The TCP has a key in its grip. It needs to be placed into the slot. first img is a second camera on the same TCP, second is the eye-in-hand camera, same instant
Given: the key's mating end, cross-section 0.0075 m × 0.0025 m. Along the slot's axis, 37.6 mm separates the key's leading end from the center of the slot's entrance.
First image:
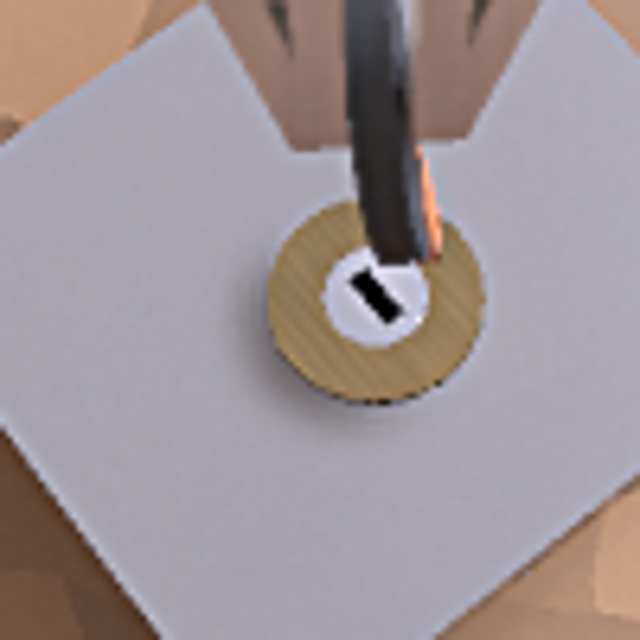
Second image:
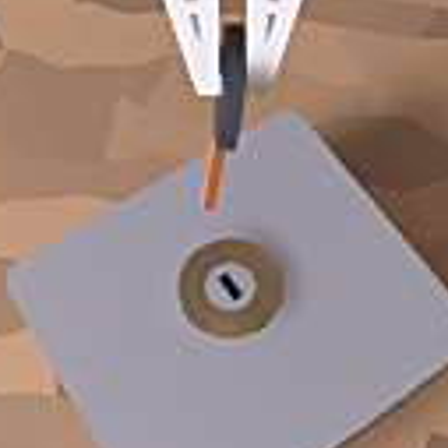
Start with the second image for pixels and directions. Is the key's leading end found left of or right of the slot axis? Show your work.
Tip at [207, 203], slot at [230, 286]
Gap along the axis ≈ 37.6 mm
Pushed straight in, it lands at [211, 263]
Its miss has a component of 18.1 px left
Scale that way ≈ 3.7 px/mm
Offset = 18.1 / 3.7 = 4.9 mm
Answer: left
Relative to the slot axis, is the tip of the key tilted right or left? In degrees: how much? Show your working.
Tip at [207, 203]
50 mm back along its center line: [235, 54]
If it were straight, that would be at [201, 77]
The difference has a component of 35.2 px right
At about 5.61 px/mm, that's 35.2 / 5.61 = 6.3 mm
Its upper end leans asin(6.3 / 50) = 7° that way, so its tip points left
Answer: left, 7°
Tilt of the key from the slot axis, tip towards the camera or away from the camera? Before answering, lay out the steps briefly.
If it were straight, the key would be seen about 26° from end-on
It's seen about 33° from end-on
Its upper end leans 33 - 26 = 7° away from the camera, so its tip points towards the camera
Answer: towards
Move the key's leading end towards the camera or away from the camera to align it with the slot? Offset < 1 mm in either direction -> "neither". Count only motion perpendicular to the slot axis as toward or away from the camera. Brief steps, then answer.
The second image: tip at [207, 203], slot at [230, 286]
The first image: tip at [429, 240], slot at [376, 296]
Let g be the gap along the axis, d the offset away from the second image's camera, and s the offset to the right in the second image
s ≈ -4.9 mm
In the second image it looks 19.2 mm out along the axis: 0.34 g + 0.94 d + 0.03 s = 19.2
In the first image it looks 5.8 mm out along the axis: 0.31 g - 0.95 d - 0.1 s = 5.8
Solving: g = 38.0 mm, d = 6.8 mm
Answer: towards
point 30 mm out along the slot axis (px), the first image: [375, 212]
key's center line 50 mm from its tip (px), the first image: [371, 78]
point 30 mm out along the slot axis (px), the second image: [230, 242]
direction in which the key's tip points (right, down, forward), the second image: [-0.12, 0.61, 0.79]
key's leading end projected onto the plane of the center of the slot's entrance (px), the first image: [419, 341]
